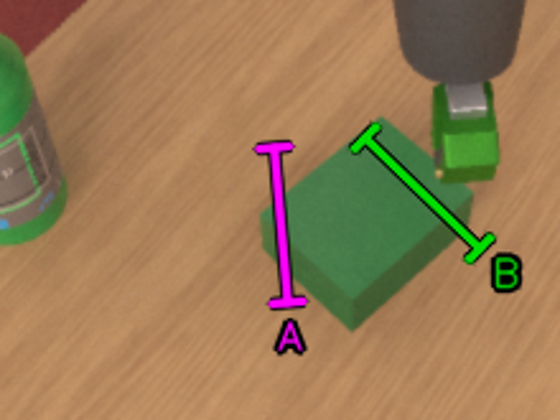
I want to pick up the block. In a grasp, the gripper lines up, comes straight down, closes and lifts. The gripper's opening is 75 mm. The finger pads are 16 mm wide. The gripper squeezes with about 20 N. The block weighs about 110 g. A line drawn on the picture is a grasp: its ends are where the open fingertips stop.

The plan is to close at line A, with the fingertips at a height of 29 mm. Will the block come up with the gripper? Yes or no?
No
